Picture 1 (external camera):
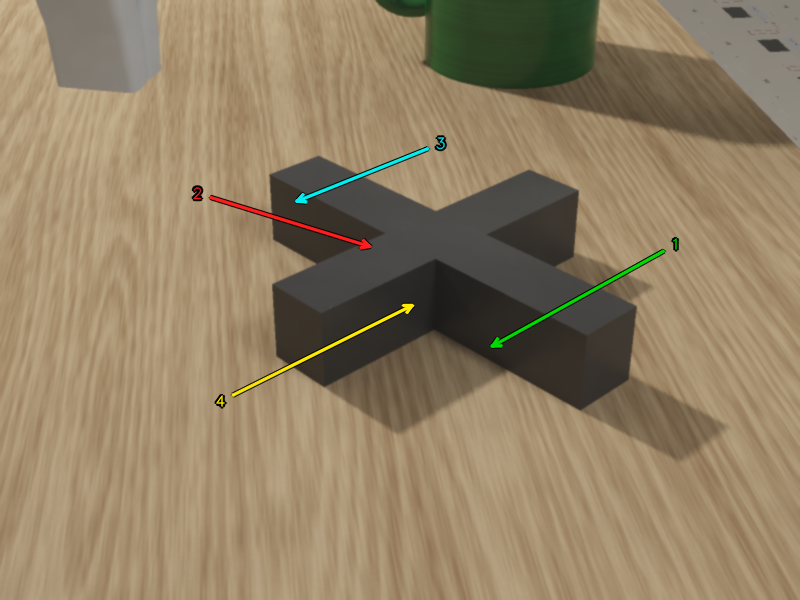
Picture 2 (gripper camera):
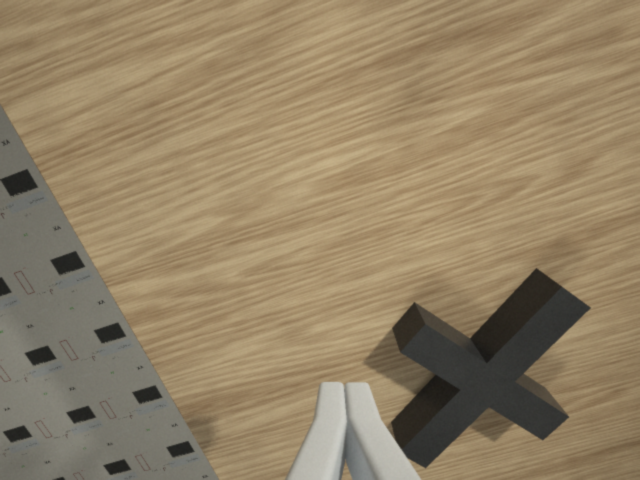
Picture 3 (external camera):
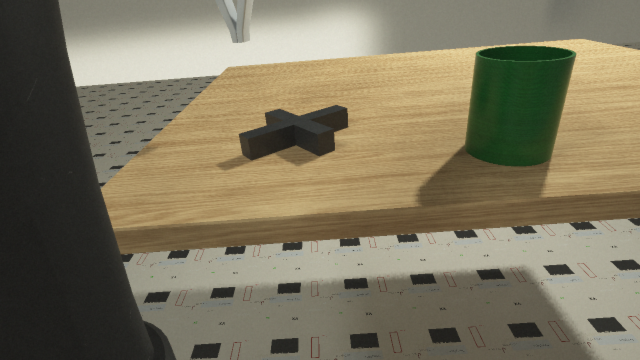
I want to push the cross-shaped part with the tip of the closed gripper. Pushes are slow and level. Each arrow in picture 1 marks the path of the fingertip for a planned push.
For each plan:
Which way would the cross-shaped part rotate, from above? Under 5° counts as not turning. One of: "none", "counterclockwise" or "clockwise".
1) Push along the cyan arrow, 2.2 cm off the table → counterclockwise
